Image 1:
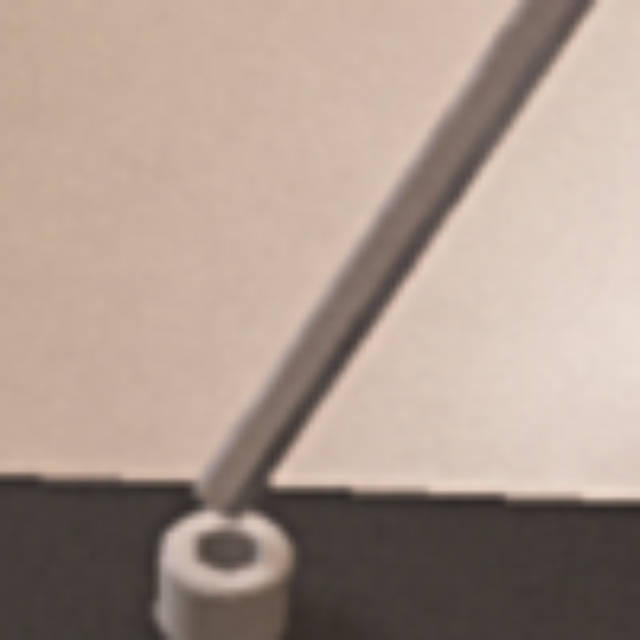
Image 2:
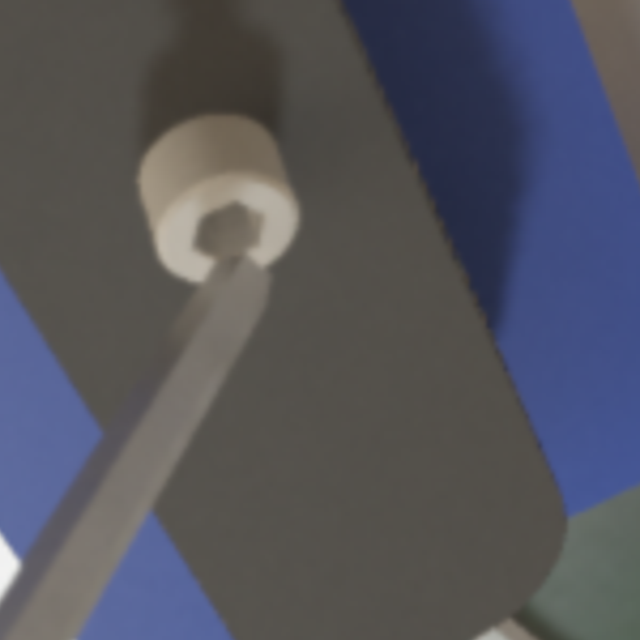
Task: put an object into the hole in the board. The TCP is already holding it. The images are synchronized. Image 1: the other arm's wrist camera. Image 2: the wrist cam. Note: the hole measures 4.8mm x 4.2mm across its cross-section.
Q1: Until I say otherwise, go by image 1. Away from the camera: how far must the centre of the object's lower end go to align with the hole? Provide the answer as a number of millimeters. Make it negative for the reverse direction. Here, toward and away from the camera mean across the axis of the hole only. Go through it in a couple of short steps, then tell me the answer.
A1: Image 1: tip at [215, 506], hole at [227, 548]
Image 2: tip at [241, 282], hole at [229, 232]
Let g be the gap along the axis, d the offset away from image 1's camera, and s the offset to the right in image 1
s ≈ -1.0 mm
In image 1 it looks 2.7 mm out along the axis: 0.77 g + 0.64 d = 2.7
In image 2 it looks -0.3 mm across the axis (right is positive): -1.0 d - 0.07 s = -0.3
Solving: g = 3.2 mm, d = 0.4 mm
Answer: -0.4

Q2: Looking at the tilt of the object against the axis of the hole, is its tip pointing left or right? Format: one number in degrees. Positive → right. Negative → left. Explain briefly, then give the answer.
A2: Tip at [215, 506]
30 mm back along its center line: [483, 110]
If it were straight, that would be at [251, 101]
The difference has a component of 237.4 px right
At about 16.66 px/mm, that's 237.4 / 16.66 = 14.2 mm
Its tail end leans asin(14.2 / 30) = 28° that way, so its tip points left
Answer: -28

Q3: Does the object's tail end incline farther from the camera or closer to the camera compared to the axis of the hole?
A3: farther

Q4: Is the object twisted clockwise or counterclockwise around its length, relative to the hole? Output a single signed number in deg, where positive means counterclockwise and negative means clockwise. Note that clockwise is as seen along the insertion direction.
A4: 0

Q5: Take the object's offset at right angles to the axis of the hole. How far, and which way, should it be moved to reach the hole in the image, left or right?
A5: 1.0 mm right
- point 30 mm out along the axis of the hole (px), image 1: [264, 154]
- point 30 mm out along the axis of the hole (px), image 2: [357, 624]
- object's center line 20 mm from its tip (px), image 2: [152, 427]
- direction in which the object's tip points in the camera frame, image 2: [0.11, -0.17, 0.98]
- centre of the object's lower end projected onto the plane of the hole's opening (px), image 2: [229, 245]
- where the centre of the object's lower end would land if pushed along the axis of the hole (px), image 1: [212, 544]

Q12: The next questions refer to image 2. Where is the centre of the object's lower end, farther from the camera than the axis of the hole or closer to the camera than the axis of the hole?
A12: farther
